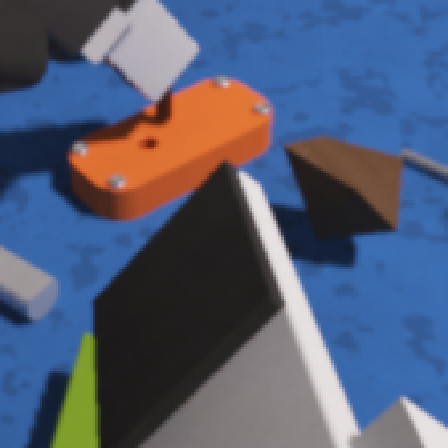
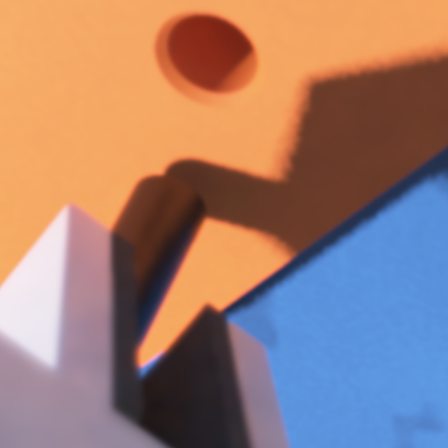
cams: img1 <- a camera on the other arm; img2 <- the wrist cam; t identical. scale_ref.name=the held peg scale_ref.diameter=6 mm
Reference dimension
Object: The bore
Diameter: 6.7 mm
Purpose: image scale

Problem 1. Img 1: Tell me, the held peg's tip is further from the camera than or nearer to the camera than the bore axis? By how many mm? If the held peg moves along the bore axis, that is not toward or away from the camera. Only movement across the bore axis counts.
10.8 mm further
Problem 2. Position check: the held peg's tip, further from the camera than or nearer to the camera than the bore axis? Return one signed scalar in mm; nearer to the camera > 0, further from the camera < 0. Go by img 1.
-10.8
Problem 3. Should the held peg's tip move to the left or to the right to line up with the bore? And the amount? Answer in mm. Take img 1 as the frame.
5.8 mm left
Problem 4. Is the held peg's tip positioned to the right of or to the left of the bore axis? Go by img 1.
right
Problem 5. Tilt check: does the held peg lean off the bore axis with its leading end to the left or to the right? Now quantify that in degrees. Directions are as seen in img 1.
1° left
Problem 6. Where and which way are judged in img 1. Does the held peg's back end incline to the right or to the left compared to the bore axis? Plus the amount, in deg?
1° right
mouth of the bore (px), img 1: [146, 142]
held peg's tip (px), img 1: [163, 116]
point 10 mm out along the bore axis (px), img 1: [146, 118]
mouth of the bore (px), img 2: [208, 60]
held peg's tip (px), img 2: [169, 204]
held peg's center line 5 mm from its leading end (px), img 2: [145, 249]
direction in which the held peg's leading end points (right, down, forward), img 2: [0.38, -0.74, 0.55]
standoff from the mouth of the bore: 2.5 mm
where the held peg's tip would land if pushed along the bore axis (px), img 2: [180, 183]
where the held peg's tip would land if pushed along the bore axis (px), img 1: [163, 122]
